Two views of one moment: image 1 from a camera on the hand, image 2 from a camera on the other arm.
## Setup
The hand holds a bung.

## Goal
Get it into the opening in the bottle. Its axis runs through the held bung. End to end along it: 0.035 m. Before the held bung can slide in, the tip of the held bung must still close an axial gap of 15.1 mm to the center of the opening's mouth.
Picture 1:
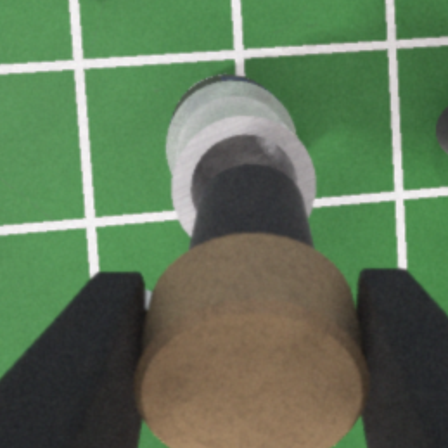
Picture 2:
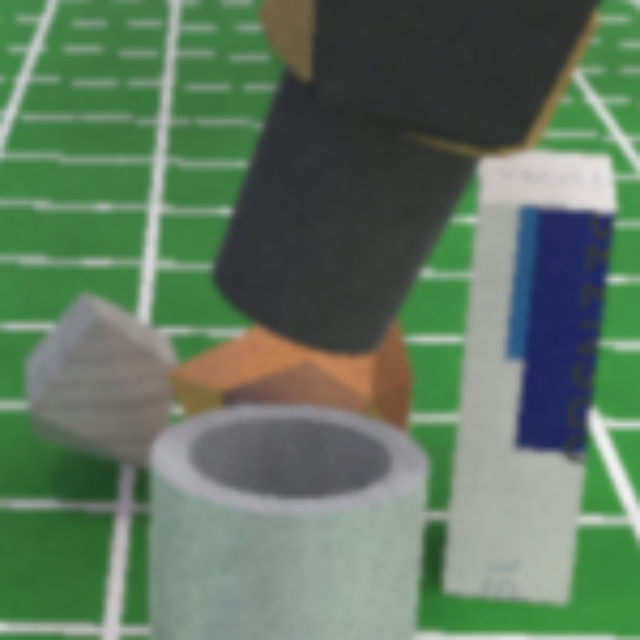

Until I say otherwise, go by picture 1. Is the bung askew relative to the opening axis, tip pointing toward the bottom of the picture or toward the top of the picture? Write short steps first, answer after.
Tip at (251, 210)
30 mm back along its center line: (252, 359)
If it were straight, that would be at (272, 279)
The difference has a component of 85.5 px toward the bottom of the picture
At about 8.29 px/mm, that's 85.5 / 8.29 = 10.3 mm
Its back end leans asin(10.3 / 30) = 20° that way, so its tip points toward the top of the picture
So: up

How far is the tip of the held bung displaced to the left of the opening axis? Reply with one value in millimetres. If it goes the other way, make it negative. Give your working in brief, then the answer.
Tip at (251, 210), opening at (244, 187)
Gap along the axis ≈ 15.1 mm
Pushed straight in, it lands at (244, 187)
Its miss has a component of 0.0 px to the right
Scale that way ≈ 5.43 px/mm
Offset = 0.0 / 5.43 = 0.0 mm
So: 0.0

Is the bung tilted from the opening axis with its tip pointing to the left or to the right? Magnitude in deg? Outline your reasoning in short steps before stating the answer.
Tip at (251, 210)
30 mm back along its center line: (252, 359)
If it were straight, that would be at (272, 279)
The difference has a component of 18.8 px to the left
At about 8.44 px/mm, that's 18.8 / 8.44 = 2.2 mm
Its back end leans asin(2.2 / 30) = 4° that way, so its tip points to the right
So: right, 4°
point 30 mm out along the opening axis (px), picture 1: (260, 239)
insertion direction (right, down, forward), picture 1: [-0.11, -0.05, 0.99]
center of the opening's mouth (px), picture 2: (290, 456)
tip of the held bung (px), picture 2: (297, 305)
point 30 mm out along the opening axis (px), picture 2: (305, 145)
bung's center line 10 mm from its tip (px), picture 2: (340, 210)
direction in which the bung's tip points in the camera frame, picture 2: [-0.38, 0.77, 0.51]
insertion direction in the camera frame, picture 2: [-0.04, 0.88, 0.47]
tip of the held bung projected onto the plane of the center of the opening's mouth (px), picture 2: (290, 456)
